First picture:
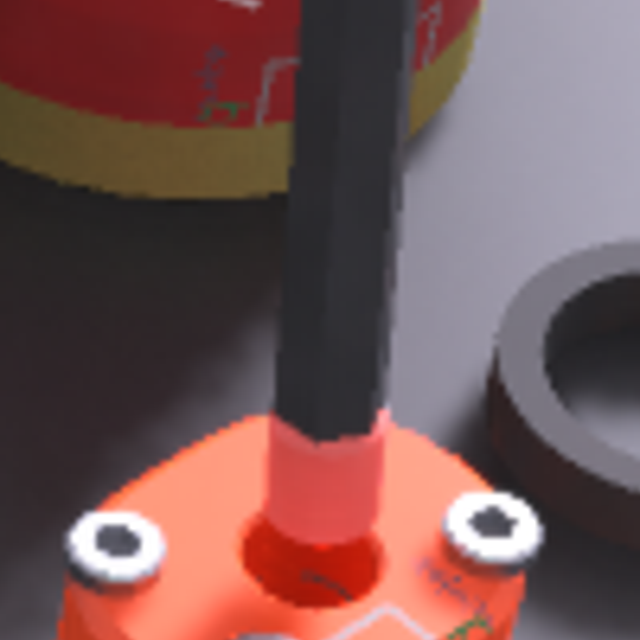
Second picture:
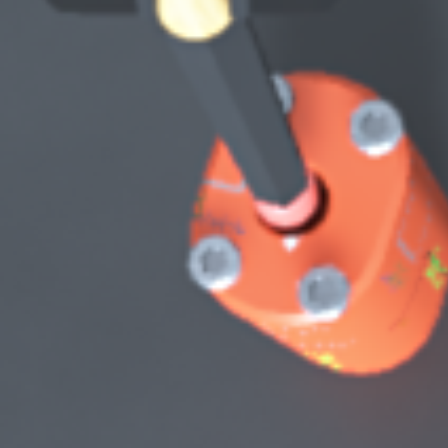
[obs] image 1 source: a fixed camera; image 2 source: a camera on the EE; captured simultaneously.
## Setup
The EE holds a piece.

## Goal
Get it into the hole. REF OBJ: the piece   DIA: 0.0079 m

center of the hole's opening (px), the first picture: (310, 555)
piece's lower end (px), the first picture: (321, 516)
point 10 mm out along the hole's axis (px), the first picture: (333, 452)
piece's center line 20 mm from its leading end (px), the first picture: (337, 295)
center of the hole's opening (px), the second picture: (292, 199)
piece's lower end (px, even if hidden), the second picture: (286, 195)
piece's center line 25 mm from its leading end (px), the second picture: (266, 151)
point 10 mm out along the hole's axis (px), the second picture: (276, 183)
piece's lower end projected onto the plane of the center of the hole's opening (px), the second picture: (291, 201)
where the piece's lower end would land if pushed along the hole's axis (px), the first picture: (313, 552)

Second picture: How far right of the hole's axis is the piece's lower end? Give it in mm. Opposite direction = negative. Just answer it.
0.0

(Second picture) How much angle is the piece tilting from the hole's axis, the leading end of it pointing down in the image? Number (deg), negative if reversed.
0

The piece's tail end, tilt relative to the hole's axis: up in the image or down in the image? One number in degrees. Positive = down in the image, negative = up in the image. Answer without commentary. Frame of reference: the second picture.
0

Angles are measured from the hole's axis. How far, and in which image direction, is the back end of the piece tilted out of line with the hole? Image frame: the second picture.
6° to the right

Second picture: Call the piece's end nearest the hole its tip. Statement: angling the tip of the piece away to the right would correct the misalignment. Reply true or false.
true

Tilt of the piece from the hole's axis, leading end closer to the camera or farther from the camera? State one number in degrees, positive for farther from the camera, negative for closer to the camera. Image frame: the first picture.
-2

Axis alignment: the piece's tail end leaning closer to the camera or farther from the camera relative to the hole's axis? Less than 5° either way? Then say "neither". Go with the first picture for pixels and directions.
neither
